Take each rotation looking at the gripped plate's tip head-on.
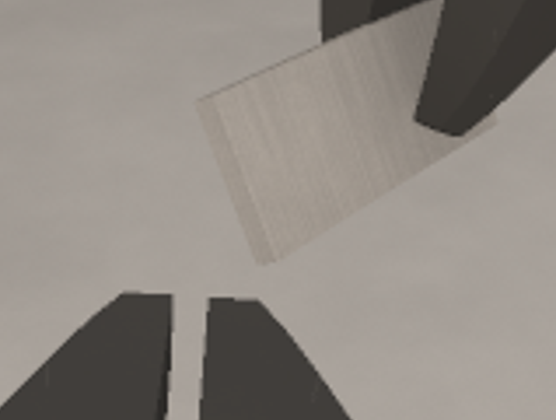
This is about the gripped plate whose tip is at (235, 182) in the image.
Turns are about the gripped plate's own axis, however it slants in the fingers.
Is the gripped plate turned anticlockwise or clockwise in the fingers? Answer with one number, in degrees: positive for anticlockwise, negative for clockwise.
+31
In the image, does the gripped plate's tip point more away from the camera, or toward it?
toward
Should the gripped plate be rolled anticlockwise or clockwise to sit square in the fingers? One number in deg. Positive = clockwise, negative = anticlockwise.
+31
